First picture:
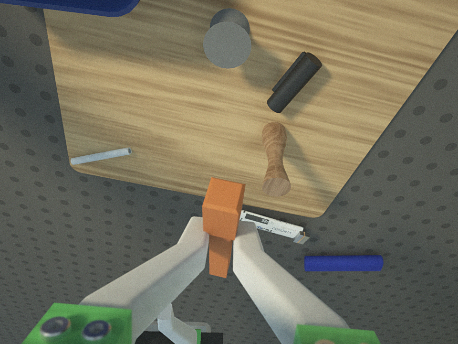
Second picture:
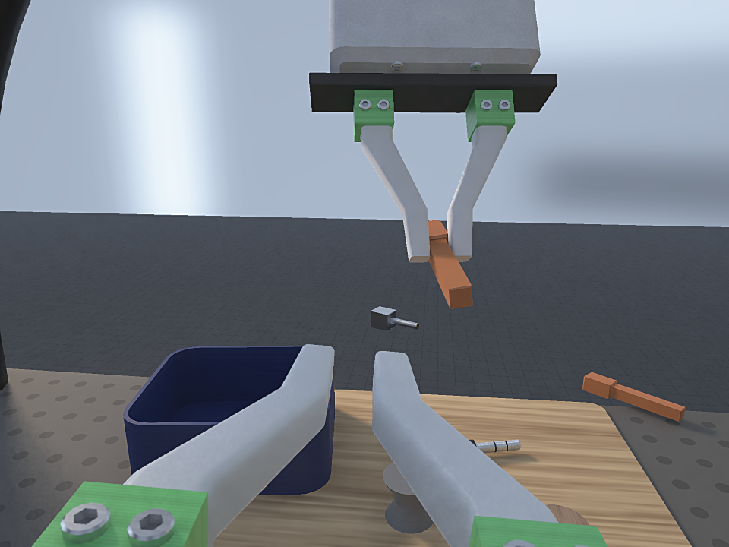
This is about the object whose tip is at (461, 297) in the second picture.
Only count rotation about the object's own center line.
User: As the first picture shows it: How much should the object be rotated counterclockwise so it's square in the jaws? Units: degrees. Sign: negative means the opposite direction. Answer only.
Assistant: 9
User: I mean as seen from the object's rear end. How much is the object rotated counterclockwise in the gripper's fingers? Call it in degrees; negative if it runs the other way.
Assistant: -9
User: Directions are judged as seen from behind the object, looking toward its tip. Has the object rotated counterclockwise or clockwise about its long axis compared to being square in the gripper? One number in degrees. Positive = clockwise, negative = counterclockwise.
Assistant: 9
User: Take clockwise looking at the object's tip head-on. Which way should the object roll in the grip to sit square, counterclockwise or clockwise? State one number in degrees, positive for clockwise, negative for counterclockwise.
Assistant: 9
